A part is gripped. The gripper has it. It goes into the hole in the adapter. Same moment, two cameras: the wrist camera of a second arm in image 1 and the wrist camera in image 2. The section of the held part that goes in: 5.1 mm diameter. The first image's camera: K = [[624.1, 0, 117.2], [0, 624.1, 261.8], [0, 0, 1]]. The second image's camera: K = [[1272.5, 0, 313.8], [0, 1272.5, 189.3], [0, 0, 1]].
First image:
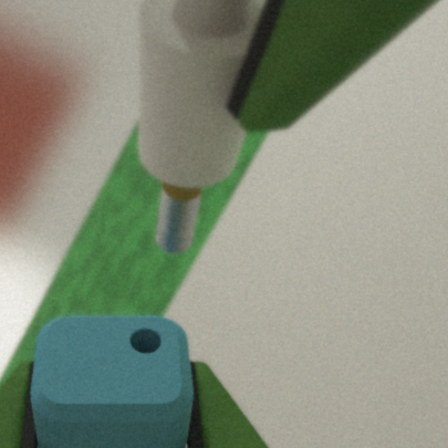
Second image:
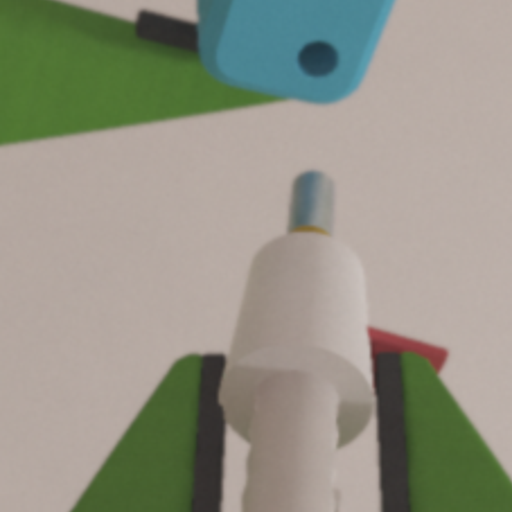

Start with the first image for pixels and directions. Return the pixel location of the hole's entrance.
(145, 340)
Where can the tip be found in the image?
(173, 240)
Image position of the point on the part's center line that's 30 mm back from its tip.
(203, 54)
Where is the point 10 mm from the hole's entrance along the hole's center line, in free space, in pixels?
(147, 300)
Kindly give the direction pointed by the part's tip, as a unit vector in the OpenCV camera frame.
[-0.03, 0.62, 0.79]
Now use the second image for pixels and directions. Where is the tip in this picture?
(313, 188)
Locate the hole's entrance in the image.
(317, 60)
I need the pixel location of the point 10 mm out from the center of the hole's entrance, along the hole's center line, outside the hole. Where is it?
(326, 100)
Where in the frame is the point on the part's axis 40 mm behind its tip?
(292, 448)
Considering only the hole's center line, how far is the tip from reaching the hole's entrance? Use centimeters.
2.5 cm
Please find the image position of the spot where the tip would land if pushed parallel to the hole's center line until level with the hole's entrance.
(293, 76)
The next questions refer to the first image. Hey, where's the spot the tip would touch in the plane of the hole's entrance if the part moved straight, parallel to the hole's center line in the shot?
(164, 350)
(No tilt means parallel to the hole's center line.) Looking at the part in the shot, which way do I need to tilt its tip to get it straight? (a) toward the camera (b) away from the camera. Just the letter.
a
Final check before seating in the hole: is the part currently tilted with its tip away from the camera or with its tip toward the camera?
It is tilted with its tip 8° away from the camera.
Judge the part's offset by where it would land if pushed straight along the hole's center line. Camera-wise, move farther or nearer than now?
Farther
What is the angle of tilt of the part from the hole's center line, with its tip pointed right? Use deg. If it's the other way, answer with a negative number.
-3
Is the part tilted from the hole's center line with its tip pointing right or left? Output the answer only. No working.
Left
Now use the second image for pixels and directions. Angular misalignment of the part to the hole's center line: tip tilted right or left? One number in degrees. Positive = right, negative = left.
8
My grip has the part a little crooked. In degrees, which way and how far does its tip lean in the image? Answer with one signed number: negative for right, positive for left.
-8°
